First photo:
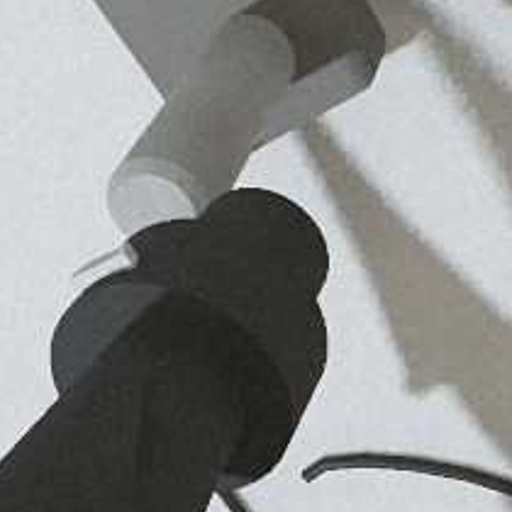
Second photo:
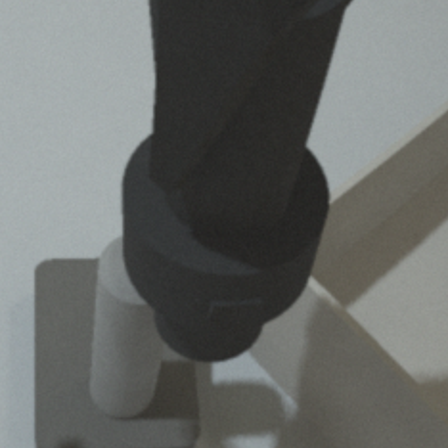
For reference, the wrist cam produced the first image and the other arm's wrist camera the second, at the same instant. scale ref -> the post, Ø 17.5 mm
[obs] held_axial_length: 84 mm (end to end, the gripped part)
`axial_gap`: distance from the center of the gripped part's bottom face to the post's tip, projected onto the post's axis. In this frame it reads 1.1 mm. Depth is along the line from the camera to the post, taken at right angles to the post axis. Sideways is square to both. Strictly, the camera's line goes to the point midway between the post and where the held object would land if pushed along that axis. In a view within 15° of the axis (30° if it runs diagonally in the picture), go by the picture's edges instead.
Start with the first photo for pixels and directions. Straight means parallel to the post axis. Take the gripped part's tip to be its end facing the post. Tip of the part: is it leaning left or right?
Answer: Right.
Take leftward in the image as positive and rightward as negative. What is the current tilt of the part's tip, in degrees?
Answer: -5°
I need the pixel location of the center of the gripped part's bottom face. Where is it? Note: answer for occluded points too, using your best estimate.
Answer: (263, 251)
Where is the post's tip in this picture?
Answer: (154, 213)
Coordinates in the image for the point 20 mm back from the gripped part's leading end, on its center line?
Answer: (220, 317)
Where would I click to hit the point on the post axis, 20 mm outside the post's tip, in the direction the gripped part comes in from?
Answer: (112, 280)
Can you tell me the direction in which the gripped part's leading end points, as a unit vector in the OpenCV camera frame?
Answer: [0.24, -0.64, 0.73]
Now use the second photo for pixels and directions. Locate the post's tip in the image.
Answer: (140, 262)
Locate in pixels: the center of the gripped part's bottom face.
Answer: (209, 314)
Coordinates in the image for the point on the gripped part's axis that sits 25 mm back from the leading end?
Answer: (219, 240)
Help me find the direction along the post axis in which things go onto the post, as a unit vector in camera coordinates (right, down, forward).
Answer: [0.05, 0.62, 0.78]
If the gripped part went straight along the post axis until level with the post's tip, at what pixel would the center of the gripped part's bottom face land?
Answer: (208, 316)
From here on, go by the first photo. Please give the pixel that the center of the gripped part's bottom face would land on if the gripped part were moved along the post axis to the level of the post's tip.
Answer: (264, 247)
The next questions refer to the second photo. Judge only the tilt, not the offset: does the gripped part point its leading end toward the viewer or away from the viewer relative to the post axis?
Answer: Toward
